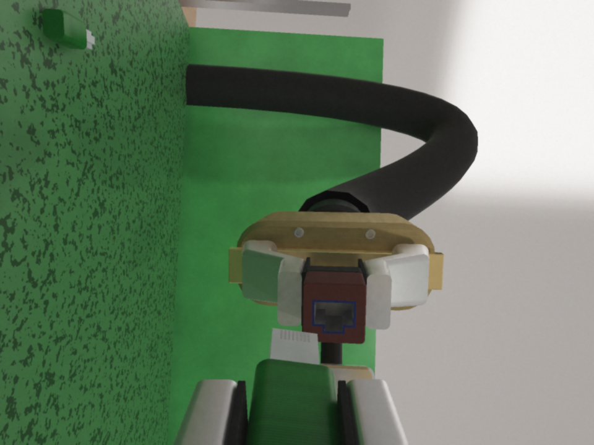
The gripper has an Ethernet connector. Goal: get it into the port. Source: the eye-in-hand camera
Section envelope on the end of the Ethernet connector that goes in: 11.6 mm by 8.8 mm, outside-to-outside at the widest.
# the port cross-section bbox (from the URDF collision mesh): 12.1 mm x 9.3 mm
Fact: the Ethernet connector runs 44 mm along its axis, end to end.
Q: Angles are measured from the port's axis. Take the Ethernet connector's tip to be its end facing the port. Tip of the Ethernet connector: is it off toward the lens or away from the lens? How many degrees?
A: Toward the lens, 16.2°
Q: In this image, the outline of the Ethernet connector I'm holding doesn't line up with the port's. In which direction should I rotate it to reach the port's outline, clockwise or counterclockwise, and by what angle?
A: Counterclockwise, 9.2°.
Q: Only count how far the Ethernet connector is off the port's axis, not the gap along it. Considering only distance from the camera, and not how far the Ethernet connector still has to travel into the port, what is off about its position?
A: It is too far from the camera
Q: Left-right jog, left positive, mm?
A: -11 mm
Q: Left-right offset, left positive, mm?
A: 11 mm
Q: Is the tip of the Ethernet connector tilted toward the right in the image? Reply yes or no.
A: no
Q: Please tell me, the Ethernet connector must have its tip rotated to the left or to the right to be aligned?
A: To the right.
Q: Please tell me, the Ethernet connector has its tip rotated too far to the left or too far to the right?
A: Too far to the left.
